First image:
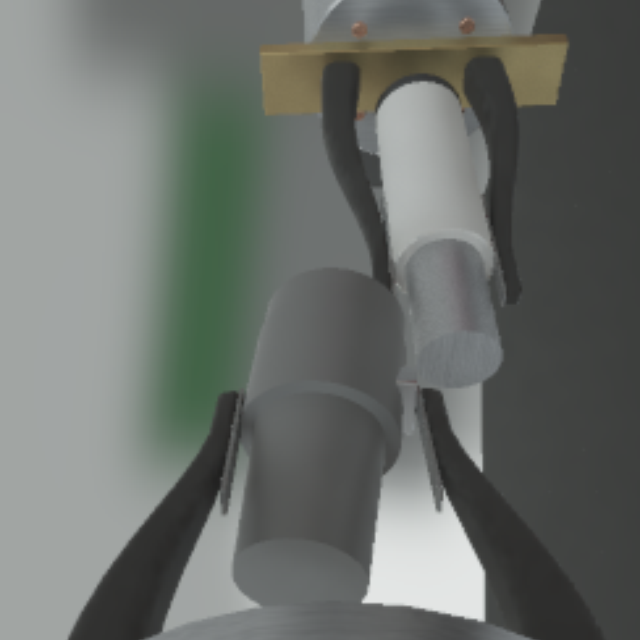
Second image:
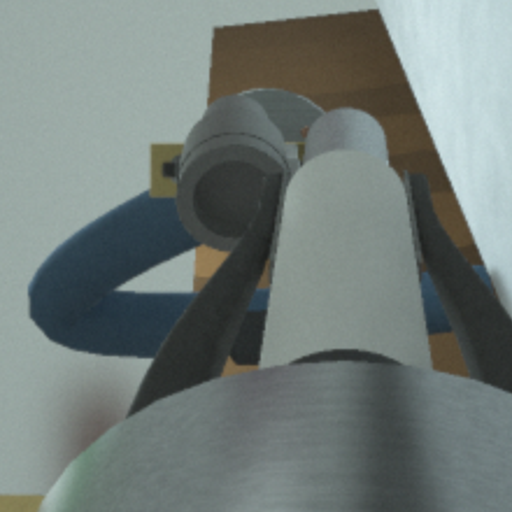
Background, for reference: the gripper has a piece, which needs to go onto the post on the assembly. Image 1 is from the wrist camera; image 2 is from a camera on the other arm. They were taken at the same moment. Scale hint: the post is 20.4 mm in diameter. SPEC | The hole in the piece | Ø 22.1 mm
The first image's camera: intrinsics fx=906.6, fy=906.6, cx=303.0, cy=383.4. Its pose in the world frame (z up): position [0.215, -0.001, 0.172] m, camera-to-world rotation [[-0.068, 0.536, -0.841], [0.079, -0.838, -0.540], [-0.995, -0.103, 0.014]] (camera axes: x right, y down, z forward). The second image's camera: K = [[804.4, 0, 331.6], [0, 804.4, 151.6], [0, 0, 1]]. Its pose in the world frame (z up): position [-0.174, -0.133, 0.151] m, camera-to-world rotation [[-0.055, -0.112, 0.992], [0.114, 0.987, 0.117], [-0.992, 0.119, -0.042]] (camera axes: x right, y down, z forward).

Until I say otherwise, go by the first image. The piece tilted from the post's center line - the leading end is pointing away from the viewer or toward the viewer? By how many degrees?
6 degrees away
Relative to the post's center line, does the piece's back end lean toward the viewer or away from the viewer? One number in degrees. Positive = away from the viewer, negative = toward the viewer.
-6
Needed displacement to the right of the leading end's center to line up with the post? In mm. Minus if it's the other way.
27.1
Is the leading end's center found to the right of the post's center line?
no
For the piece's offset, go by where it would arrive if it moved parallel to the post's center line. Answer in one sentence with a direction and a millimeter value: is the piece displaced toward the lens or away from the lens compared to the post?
It is displaced 20.4 mm toward the lens.
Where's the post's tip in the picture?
(459, 360)
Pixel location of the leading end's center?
(335, 323)
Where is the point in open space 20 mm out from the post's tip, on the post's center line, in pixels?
(470, 427)
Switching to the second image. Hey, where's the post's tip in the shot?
(345, 145)
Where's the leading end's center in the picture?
(234, 200)
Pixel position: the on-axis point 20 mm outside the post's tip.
(345, 117)
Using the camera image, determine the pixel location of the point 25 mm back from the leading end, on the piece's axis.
(235, 168)
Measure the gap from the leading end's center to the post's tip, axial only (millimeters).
2.5
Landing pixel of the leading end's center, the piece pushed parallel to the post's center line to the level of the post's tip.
(233, 204)
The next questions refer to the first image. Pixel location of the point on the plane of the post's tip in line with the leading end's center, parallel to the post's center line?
(335, 315)
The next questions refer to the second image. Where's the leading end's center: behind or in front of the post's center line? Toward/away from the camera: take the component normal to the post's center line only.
behind
